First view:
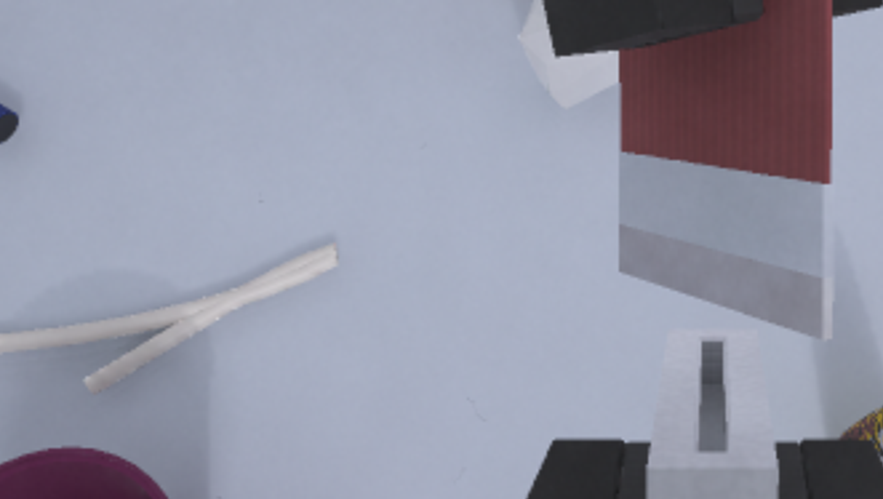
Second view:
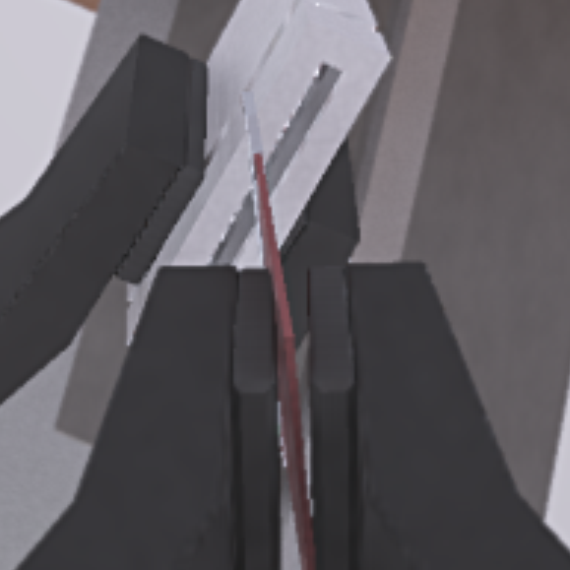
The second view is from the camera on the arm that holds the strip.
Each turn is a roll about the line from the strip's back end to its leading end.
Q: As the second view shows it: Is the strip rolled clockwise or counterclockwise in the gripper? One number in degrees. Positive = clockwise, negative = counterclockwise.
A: -4
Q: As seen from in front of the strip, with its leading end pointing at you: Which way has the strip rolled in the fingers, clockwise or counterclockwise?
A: Clockwise
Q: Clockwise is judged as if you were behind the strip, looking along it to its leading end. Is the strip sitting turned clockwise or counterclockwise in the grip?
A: Counterclockwise
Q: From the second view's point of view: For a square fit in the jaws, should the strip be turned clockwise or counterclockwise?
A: Clockwise
